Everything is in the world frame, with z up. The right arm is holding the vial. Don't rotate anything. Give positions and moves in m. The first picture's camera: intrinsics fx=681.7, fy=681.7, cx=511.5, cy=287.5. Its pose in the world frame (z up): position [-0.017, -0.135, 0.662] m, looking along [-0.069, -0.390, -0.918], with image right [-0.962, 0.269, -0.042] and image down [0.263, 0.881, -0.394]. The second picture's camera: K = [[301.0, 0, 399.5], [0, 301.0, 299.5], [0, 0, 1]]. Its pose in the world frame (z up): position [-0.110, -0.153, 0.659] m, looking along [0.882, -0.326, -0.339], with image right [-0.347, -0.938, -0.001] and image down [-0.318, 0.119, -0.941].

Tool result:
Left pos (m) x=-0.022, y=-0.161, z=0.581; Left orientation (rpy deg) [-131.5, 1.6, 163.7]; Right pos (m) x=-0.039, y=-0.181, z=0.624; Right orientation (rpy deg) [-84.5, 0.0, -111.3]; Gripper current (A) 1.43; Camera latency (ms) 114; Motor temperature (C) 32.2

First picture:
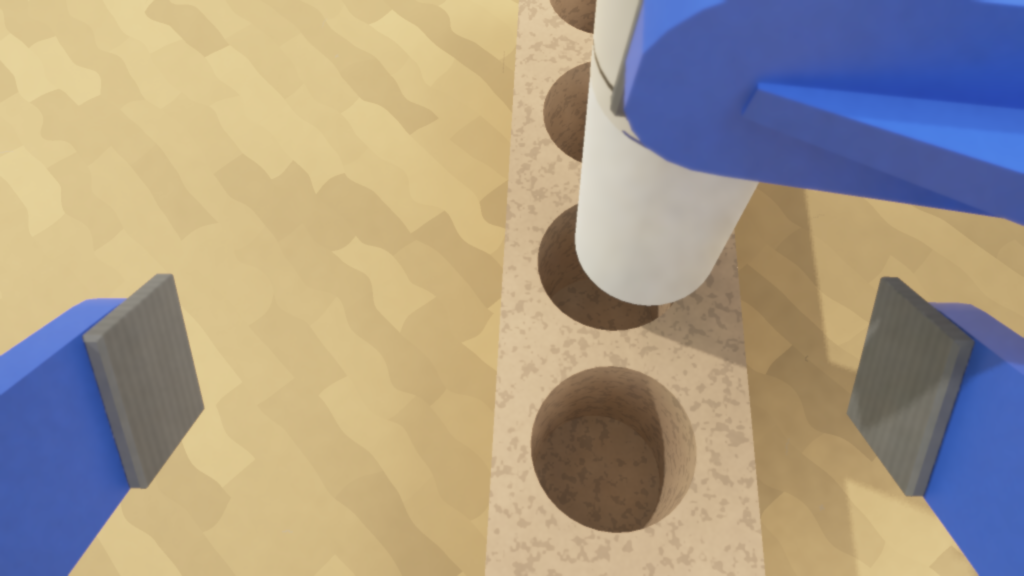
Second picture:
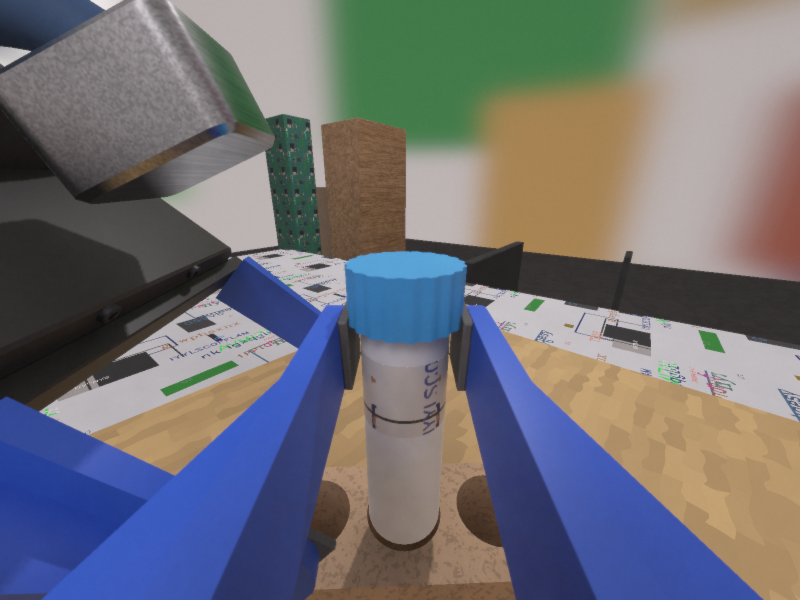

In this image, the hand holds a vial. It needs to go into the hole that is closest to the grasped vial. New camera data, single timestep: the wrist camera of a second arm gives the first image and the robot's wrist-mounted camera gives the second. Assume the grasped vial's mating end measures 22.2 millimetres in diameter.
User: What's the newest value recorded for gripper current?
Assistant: 1.43 A

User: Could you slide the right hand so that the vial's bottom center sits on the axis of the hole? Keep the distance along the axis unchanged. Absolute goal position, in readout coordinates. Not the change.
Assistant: x=-0.035, y=-0.183, z=0.624

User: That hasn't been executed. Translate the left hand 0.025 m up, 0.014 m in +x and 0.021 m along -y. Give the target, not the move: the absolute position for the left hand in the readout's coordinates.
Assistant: x=-0.008, y=-0.182, z=0.606
